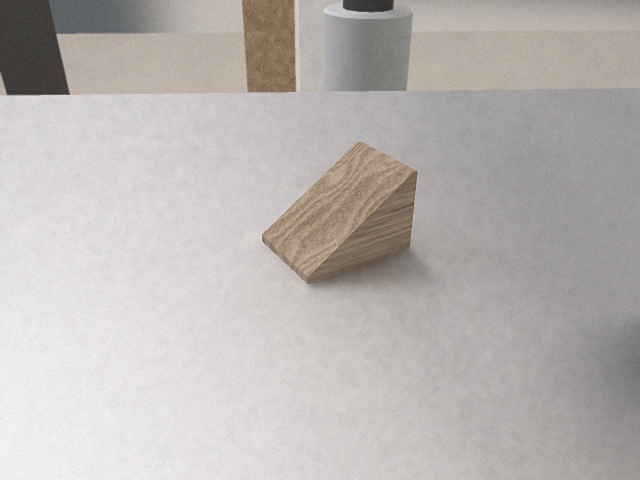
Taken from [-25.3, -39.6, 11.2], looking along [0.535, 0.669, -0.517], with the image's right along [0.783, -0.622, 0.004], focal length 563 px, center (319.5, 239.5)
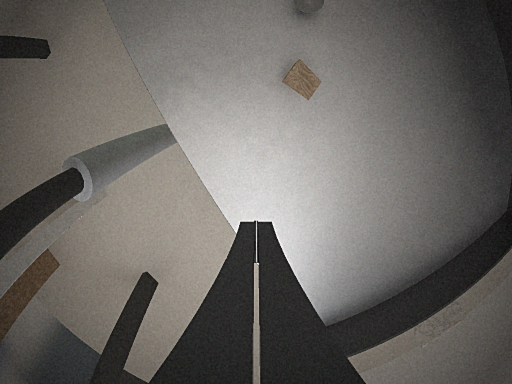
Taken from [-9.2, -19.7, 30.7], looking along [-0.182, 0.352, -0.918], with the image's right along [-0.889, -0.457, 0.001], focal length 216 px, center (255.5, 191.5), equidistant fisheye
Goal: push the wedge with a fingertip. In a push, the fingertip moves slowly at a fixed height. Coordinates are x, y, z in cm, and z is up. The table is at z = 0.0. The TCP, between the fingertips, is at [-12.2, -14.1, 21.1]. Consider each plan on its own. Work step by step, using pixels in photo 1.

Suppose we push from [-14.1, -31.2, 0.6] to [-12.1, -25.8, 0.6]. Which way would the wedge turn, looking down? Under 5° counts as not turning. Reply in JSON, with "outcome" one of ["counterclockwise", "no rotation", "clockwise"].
Center of mass: [349, 214]
Path: [431, 310] to [362, 222]
Looking along the push, its line passes 0.6 cm right of the center of mass.
Pushing on the right turns it counterclockwise.
Answer: {"outcome": "counterclockwise"}

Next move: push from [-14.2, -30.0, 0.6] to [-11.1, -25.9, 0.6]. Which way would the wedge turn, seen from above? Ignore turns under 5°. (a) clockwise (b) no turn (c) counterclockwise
Center of mass: [349, 214]
Path: [402, 293] to [383, 215]
Looking along the push, its line passes 1.4 cm right of the center of mass.
Pushing on the right turns it counterclockwise.
Answer: c
